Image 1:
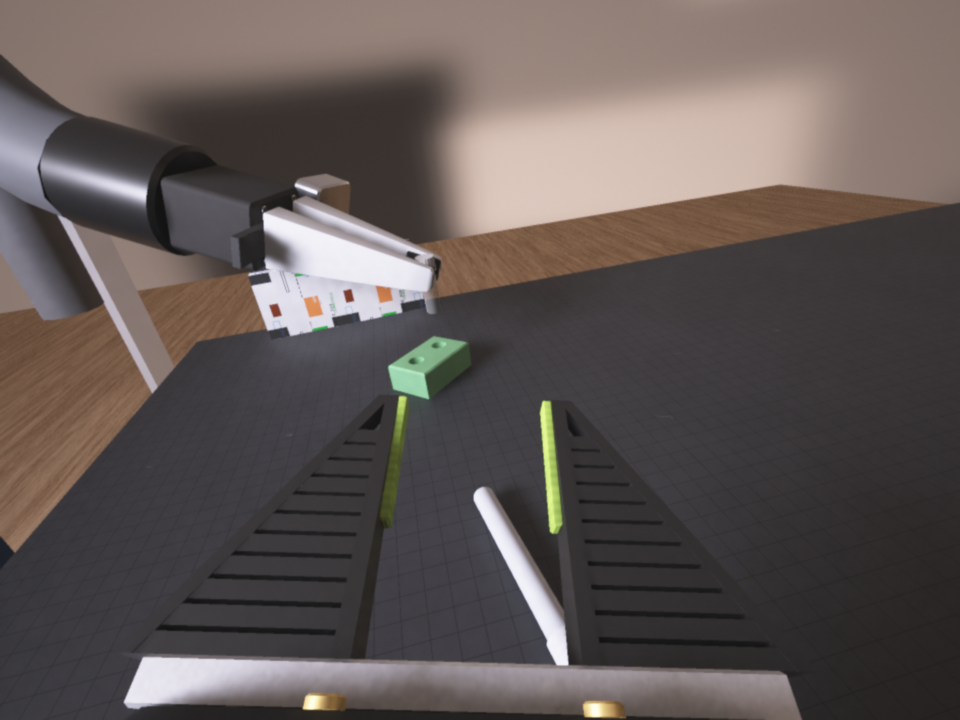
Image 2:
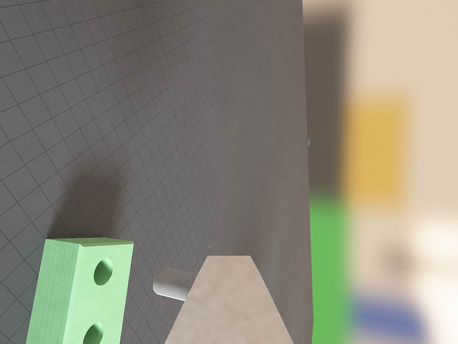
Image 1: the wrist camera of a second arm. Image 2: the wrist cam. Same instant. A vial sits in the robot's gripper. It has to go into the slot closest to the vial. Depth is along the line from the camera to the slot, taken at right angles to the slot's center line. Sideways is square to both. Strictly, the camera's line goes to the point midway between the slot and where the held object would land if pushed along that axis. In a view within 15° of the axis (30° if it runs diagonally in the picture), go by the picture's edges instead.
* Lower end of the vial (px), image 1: (434, 311)
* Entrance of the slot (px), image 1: (438, 344)
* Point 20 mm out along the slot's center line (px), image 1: (434, 319)
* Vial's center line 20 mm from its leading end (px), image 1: (429, 284)
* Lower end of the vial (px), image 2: (159, 280)
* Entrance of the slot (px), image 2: (103, 271)
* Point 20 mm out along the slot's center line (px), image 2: (143, 279)
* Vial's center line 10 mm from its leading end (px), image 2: (182, 285)
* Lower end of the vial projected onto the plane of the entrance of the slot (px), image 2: (106, 270)
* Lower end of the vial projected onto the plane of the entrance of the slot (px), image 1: (440, 344)
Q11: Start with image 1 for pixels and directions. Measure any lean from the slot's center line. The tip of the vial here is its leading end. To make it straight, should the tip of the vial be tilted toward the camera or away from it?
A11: The tip should be tilted 2° toward the camera.
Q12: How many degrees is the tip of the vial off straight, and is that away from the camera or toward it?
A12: 2°, away from the camera
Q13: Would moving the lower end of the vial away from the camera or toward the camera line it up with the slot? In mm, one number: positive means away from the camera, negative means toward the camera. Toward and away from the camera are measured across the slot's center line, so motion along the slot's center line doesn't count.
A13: 0.6
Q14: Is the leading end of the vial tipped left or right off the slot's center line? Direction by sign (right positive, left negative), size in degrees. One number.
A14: 1
